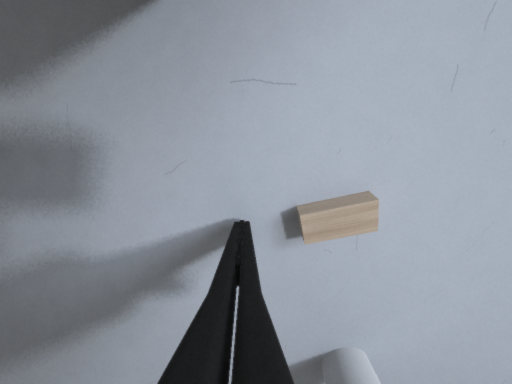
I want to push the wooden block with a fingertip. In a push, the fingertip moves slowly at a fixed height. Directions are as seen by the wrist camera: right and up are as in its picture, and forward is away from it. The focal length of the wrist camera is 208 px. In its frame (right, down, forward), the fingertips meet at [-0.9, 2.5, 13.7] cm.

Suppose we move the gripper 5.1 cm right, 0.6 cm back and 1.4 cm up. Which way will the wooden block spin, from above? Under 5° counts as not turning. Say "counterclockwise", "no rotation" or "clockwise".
clockwise
